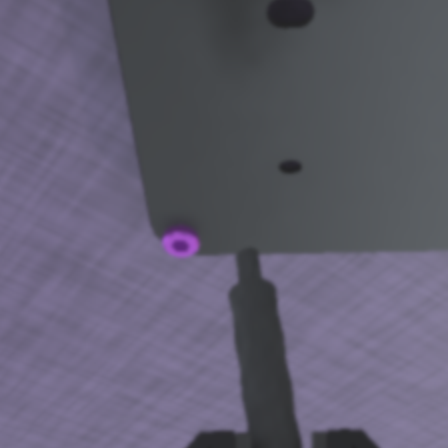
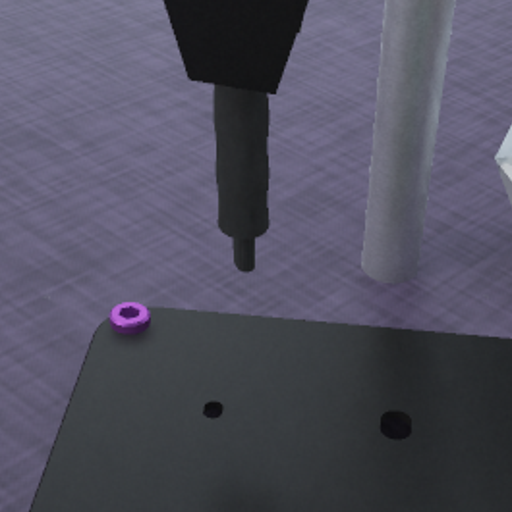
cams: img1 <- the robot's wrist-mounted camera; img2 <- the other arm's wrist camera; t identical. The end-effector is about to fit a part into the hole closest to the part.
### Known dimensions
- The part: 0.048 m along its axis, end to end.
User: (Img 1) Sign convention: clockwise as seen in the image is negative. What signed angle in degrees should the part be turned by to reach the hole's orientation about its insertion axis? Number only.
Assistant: -30
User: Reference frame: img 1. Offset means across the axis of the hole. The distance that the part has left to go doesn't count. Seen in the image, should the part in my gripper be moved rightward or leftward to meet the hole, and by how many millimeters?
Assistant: Rightward, 7 mm
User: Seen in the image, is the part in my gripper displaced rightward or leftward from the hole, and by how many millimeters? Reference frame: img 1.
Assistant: Leftward, 7 mm
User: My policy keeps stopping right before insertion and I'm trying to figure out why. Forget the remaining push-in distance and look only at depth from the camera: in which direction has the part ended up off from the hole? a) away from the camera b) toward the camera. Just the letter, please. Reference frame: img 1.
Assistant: b
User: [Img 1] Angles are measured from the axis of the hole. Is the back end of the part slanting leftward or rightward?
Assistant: It slants rightward.
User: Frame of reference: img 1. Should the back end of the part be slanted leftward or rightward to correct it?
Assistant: It should be slanted leftward.
